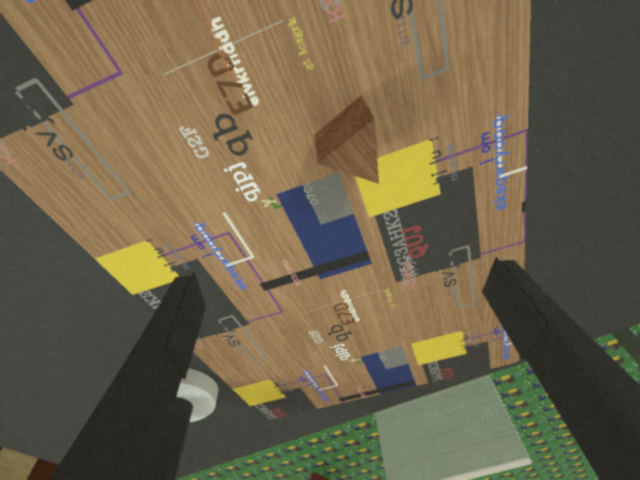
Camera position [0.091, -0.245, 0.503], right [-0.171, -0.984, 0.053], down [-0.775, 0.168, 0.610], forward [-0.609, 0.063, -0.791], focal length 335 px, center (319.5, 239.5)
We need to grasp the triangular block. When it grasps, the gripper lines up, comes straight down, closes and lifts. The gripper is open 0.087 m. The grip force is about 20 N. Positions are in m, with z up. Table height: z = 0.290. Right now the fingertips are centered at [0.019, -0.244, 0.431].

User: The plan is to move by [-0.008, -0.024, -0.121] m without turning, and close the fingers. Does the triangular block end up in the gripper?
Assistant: Yes

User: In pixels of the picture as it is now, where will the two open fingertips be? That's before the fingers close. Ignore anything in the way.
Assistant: [292, 144] and [436, 138]

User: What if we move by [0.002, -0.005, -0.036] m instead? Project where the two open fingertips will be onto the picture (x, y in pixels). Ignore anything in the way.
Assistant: [234, 215] and [460, 205]

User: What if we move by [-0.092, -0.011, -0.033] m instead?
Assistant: [300, 359] and [458, 350]
